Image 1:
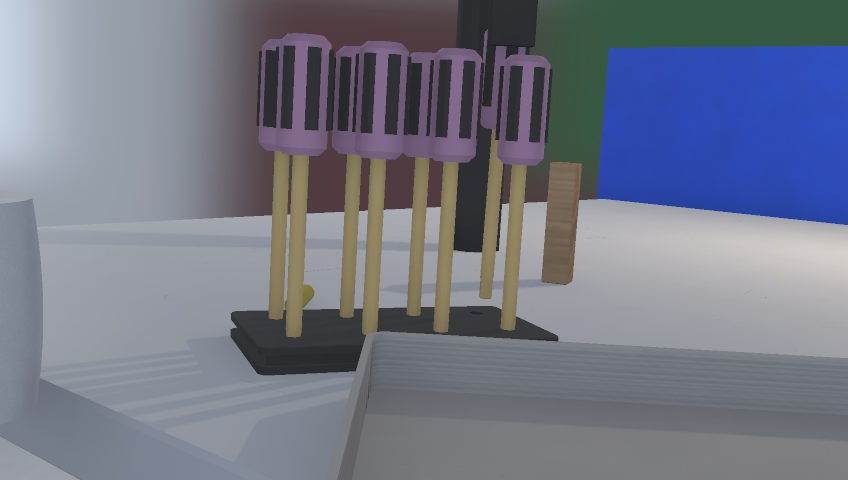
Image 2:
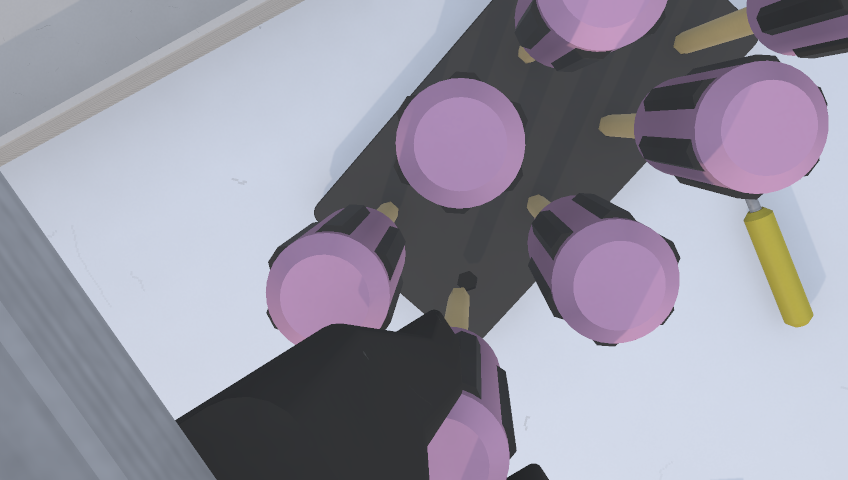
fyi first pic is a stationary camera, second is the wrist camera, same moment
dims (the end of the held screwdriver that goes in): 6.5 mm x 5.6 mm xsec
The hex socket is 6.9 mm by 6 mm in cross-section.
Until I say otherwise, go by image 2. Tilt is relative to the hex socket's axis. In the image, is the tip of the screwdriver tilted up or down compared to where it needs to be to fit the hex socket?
down

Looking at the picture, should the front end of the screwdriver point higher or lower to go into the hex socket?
higher

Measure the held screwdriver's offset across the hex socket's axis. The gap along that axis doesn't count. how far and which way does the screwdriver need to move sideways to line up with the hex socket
2.6 mm right

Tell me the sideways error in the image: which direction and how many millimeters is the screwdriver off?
Left, 2.6 mm

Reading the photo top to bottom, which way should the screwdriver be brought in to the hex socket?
Toward the top

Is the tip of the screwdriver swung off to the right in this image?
Yes.

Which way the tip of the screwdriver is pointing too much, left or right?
It points too much to the right.

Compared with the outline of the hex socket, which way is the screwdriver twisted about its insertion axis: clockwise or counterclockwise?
It's twisted clockwise.

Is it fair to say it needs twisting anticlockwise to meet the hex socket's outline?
Yes

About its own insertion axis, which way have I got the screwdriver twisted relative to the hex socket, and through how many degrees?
Clockwise, through 16 degrees.
